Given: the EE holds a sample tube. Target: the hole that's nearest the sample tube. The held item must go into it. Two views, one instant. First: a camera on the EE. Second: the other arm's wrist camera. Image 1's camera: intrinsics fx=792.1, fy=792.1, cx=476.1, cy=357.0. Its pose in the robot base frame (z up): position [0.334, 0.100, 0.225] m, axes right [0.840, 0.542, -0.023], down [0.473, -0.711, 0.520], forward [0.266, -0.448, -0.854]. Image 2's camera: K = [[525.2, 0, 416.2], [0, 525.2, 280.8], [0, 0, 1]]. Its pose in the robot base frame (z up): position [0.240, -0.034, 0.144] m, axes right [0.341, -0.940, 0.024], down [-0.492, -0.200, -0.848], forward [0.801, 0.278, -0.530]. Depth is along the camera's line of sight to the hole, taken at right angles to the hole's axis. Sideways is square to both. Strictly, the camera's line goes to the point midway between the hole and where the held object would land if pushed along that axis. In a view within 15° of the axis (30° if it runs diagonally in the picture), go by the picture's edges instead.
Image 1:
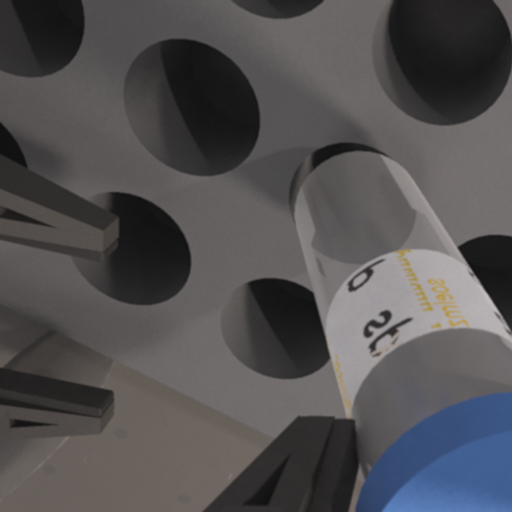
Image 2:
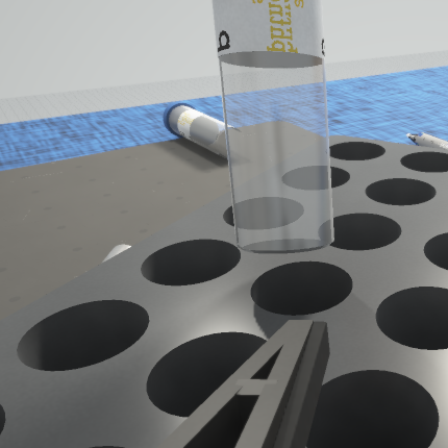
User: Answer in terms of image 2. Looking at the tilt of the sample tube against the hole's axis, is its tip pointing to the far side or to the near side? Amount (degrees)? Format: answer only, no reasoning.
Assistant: 18° to the near side
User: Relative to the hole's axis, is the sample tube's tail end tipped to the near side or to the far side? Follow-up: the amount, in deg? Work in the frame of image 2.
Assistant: 18° to the far side
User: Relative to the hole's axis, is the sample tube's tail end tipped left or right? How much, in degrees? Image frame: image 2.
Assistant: 2° right
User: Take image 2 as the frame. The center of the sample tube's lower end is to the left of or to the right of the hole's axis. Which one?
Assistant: left
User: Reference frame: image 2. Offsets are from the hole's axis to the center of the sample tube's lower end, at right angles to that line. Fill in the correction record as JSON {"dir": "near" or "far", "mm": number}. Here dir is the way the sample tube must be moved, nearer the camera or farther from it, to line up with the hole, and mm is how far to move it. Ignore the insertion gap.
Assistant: {"dir": "near", "mm": 3.1}
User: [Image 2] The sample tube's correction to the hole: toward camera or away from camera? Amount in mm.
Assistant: Toward camera, 3.1 mm.
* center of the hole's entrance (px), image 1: (352, 205)
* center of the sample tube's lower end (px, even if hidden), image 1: (358, 211)
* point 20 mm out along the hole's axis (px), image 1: (336, 243)
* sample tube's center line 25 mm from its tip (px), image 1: (383, 266)
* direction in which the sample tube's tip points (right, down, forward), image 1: [-0.29, -0.53, 0.80]
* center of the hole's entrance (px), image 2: (302, 286)
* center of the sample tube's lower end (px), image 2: (286, 245)
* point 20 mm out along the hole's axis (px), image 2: (295, 218)
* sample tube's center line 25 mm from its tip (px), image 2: (279, 146)
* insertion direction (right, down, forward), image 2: [-0.02, 0.85, 0.53]
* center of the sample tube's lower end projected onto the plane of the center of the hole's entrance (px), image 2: (290, 281)
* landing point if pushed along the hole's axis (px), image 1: (366, 192)
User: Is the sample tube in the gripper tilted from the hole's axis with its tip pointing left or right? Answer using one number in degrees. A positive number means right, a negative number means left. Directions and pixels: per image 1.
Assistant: -17
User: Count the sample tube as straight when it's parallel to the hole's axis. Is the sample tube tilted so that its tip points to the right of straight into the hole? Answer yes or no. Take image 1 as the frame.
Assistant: no
